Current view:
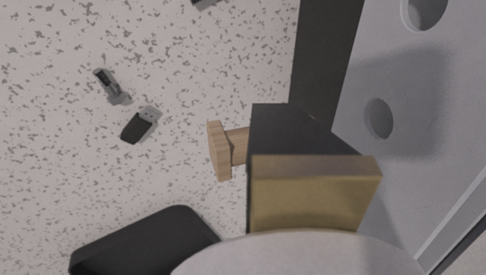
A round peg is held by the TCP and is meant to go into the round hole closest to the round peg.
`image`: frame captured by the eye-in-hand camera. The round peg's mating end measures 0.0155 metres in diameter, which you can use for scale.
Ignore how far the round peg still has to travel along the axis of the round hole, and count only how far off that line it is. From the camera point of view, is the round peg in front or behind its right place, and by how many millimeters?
Behind, 4 mm
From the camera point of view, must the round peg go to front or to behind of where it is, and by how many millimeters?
To front, 4 mm
